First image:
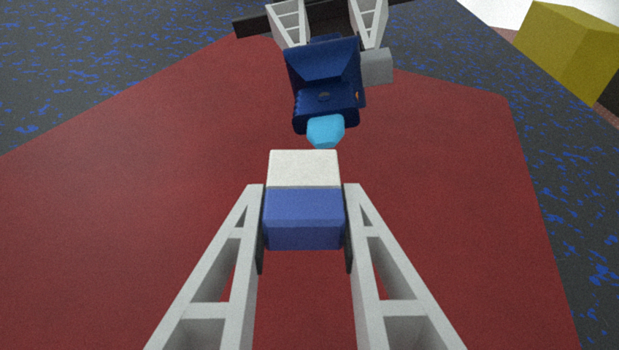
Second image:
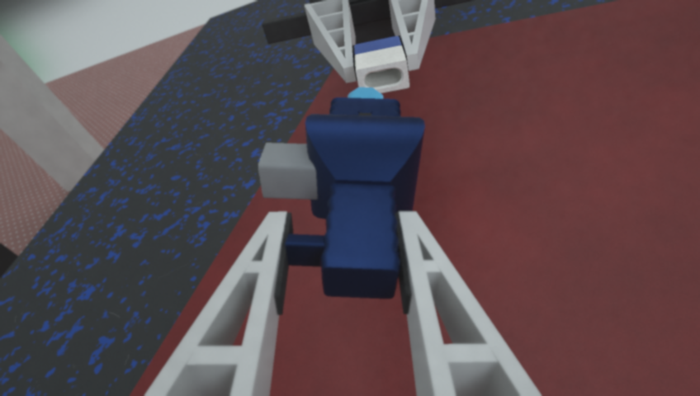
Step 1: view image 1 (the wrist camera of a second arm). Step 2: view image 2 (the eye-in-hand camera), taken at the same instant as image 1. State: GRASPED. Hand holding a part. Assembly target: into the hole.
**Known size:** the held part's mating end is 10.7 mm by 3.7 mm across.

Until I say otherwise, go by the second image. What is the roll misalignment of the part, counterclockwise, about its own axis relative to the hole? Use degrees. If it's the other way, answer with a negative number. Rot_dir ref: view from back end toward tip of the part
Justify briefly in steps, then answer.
Across its tip, its midline runs from (357, 89) to (374, 90)
Matched to the hole, that would run from (357, 91) to (374, 88)
So it's rolled about 12° clockwise
So: -12
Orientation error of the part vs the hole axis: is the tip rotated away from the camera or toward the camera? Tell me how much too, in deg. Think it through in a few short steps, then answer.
If it were straight, the part would be seen about 25° from end-on
It's seen about 26° from end-on
Its back end leans 26 - 25 = 1° away from the camera, so its tip points toward the camera
So: 1° toward
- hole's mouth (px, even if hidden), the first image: (303, 164)
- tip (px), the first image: (325, 145)
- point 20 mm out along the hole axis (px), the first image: (303, 122)
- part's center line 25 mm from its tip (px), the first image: (326, 100)
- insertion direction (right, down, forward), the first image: [0.02, 0.64, -0.76]
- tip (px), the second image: (365, 90)
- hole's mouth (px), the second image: (383, 78)
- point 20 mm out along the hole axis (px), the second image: (388, 107)
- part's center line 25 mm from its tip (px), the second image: (364, 132)
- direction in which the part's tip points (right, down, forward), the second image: [0.04, -0.65, 0.76]
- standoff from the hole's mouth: 7.3 mm
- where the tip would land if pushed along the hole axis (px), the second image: (364, 80)
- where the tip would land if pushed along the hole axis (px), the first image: (326, 162)
